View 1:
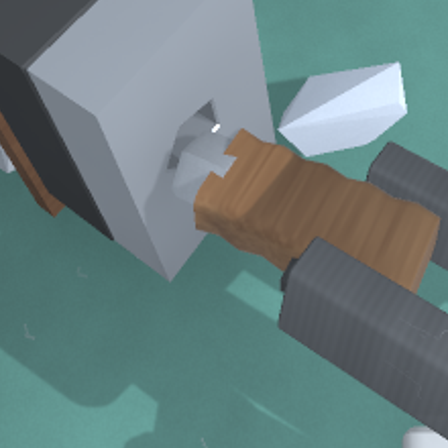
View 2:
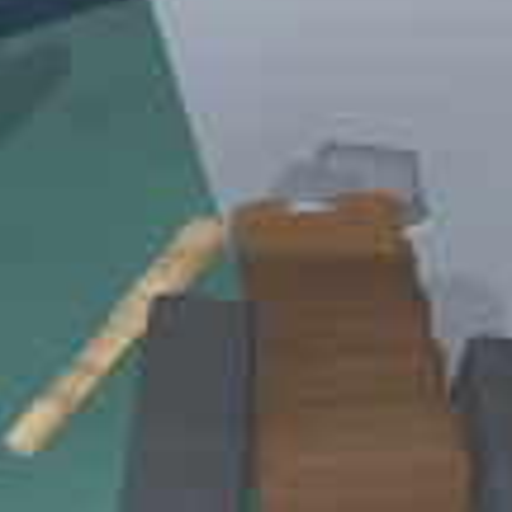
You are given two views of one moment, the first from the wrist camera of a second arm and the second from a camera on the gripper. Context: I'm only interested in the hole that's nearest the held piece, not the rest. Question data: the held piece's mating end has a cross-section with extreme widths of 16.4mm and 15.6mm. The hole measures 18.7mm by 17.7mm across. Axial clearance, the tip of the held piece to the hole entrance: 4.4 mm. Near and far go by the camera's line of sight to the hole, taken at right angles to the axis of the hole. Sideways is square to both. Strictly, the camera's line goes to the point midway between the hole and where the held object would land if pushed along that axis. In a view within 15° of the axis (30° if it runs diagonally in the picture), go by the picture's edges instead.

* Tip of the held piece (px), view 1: [189, 163]
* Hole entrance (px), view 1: [194, 138]
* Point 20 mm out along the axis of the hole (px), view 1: [262, 182]
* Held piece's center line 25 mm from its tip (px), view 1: [287, 208]
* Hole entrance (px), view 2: [362, 198]
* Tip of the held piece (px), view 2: [311, 207]
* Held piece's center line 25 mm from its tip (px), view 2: [331, 317]
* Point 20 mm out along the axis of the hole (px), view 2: [360, 285]
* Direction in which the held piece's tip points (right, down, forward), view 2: [-0.09, -0.61, 0.79]
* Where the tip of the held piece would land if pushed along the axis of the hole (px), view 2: [312, 190]
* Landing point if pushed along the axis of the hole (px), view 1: [174, 153]

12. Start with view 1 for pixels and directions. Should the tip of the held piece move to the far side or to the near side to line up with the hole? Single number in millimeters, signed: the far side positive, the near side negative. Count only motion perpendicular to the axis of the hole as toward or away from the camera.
4.5

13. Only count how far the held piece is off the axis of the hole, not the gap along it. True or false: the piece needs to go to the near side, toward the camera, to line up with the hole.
False

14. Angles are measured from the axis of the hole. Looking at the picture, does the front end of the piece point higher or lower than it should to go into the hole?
lower

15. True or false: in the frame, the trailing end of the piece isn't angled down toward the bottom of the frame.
True

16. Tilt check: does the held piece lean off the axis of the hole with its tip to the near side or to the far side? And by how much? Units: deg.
2 degrees to the near side

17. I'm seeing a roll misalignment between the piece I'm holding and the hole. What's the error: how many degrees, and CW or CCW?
10° CW

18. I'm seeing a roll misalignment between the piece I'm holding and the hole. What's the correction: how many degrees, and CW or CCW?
10° CCW
